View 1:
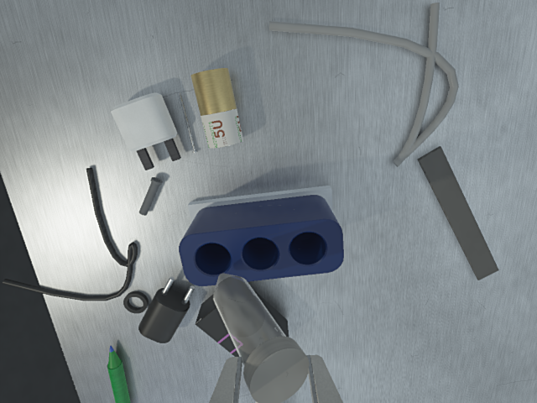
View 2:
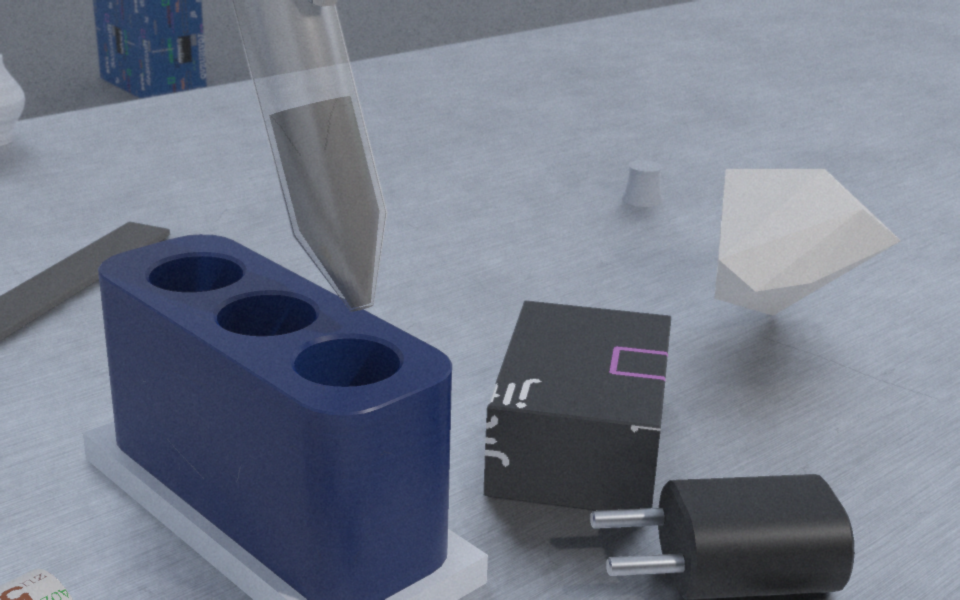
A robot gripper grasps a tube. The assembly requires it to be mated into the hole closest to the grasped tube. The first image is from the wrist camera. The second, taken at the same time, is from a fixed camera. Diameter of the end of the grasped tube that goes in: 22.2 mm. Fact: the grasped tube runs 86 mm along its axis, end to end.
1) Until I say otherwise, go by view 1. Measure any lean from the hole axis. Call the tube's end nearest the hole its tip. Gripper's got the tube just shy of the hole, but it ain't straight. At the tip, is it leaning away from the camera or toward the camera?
Away
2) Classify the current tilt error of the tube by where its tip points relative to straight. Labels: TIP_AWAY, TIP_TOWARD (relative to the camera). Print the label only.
TIP_AWAY
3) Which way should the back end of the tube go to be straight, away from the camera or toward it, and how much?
Away from the camera, 9 degrees.
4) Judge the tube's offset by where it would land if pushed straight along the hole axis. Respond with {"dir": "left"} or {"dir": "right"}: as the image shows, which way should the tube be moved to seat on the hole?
{"dir": "left"}
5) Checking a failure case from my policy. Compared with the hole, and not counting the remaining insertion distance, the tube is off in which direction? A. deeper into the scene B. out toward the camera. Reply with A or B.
A
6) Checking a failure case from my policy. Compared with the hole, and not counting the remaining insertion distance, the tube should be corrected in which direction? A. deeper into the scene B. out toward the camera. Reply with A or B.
B
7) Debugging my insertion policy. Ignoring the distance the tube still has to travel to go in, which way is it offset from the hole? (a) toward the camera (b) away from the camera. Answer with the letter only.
b
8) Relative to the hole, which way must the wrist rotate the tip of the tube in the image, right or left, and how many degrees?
Right, 22 degrees
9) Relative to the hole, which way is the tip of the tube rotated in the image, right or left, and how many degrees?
Left, 22 degrees
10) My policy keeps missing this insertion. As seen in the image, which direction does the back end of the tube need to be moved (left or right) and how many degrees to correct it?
Left, 22 degrees
